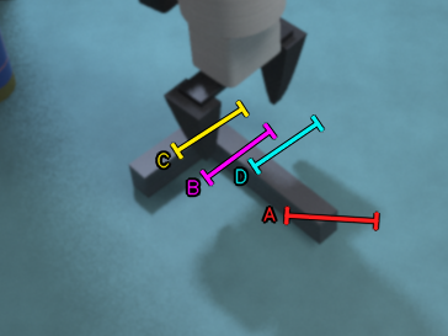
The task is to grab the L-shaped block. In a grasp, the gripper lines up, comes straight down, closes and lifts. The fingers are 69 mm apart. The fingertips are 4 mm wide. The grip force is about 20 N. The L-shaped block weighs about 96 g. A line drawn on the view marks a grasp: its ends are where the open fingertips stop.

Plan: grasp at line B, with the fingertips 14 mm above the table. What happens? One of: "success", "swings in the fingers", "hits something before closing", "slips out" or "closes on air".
success
